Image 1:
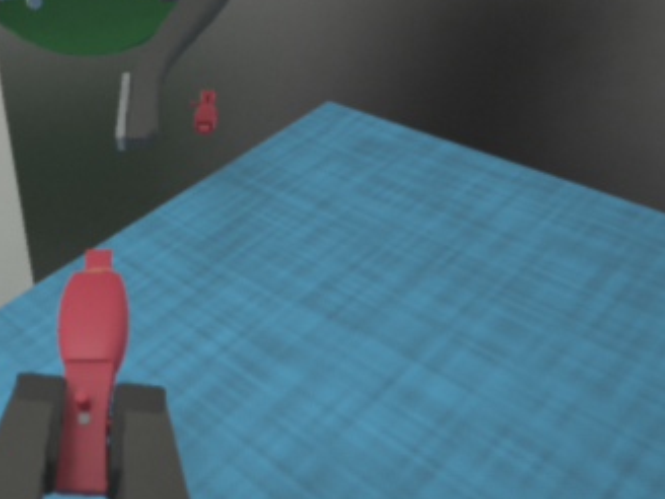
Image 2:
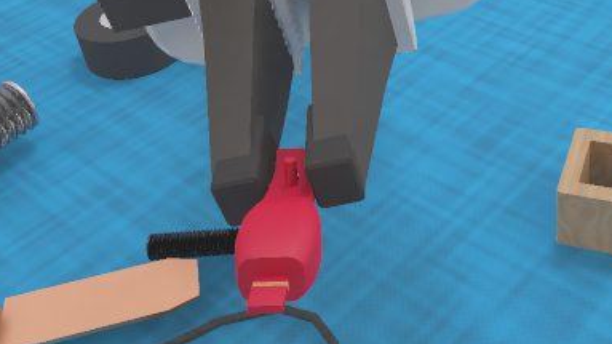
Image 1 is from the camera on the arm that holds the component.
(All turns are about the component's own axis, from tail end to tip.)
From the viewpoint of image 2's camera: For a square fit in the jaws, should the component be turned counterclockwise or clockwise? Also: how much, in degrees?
11 degrees counterclockwise

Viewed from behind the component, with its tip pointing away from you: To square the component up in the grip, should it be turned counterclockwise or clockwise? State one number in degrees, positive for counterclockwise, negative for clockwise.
-11

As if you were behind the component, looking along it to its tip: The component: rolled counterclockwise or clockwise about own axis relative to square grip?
counterclockwise
